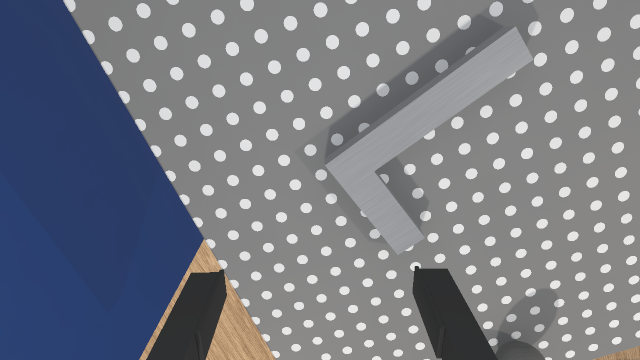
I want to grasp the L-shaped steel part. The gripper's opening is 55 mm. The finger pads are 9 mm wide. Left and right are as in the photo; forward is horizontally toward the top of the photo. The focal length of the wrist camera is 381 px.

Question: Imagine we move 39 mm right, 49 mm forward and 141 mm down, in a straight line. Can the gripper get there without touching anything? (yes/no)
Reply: yes
